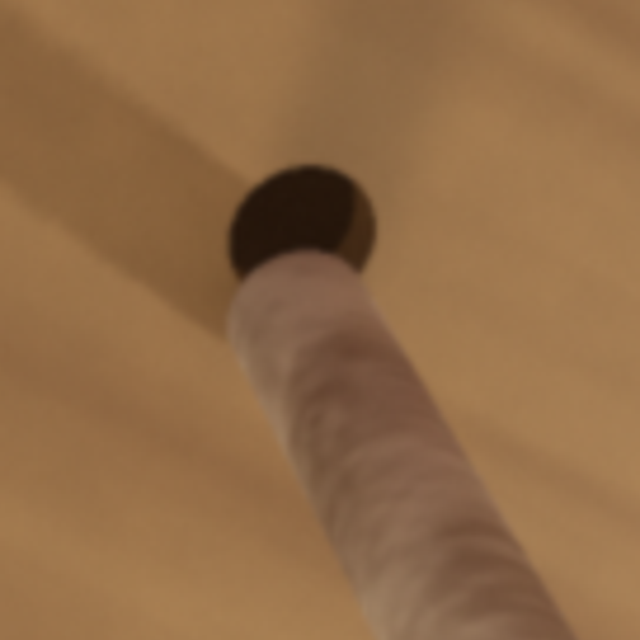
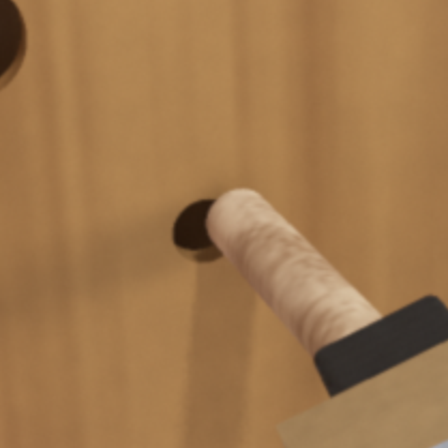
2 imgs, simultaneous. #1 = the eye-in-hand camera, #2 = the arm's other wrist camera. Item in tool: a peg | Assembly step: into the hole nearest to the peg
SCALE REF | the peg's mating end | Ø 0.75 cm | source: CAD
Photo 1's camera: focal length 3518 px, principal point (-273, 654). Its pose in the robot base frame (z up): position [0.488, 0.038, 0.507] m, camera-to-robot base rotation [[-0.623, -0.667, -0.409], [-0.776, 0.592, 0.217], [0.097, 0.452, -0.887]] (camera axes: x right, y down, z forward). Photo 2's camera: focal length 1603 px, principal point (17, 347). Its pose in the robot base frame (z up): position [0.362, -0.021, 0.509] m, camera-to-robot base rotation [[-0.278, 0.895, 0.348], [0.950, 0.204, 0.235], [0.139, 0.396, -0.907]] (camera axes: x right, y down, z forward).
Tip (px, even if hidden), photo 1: (296, 313)
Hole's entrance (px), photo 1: (302, 237)
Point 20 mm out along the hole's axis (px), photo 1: (405, 384)
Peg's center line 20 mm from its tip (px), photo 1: (388, 481)
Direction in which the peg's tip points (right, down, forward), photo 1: [-0.07, -0.48, 0.87]
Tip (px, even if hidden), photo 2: (236, 218)
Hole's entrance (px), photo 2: (205, 231)
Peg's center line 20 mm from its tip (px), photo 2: (294, 280)
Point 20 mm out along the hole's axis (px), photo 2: (252, 294)
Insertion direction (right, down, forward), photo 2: [-0.14, -0.40, 0.91]
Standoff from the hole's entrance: 1.3 mm
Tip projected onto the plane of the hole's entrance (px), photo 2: (233, 214)
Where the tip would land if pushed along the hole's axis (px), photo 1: (290, 304)

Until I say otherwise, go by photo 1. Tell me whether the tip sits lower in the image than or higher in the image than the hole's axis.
Lower

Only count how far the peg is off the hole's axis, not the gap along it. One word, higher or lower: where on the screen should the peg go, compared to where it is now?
higher

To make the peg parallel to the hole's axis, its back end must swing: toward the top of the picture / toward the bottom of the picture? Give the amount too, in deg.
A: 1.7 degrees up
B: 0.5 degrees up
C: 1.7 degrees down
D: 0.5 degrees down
A

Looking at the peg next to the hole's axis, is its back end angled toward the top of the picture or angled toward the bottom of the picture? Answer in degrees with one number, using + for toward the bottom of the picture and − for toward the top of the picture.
+1.7

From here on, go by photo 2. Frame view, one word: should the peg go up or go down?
down

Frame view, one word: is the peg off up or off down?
up
